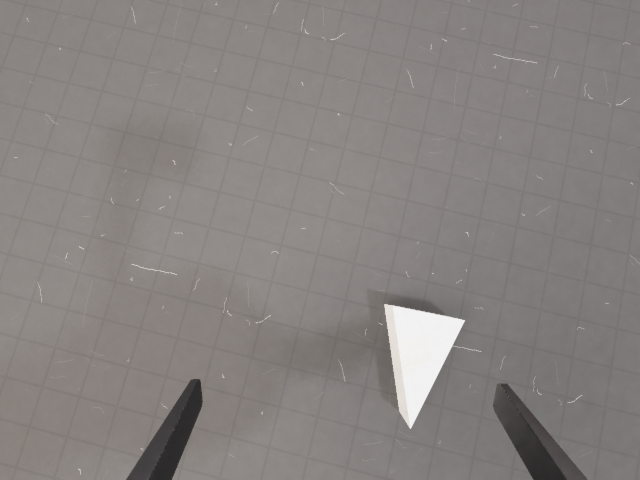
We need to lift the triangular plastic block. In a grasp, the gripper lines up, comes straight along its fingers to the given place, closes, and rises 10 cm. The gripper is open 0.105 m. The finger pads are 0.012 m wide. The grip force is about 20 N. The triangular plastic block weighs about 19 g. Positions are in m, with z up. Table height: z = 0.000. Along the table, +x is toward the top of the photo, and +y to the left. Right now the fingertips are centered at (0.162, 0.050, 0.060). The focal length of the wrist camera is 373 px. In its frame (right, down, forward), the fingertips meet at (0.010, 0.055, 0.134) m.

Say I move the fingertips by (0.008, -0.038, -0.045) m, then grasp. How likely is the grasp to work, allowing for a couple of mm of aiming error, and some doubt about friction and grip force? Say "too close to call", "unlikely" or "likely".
likely

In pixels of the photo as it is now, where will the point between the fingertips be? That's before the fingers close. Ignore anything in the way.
(420, 348)

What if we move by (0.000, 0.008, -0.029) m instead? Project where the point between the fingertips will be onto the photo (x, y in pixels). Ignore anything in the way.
(324, 373)

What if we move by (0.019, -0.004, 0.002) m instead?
(358, 338)

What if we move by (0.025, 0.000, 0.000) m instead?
(347, 321)

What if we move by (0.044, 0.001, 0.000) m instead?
(343, 268)

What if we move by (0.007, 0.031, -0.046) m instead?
(277, 349)

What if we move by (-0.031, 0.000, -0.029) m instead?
(343, 450)
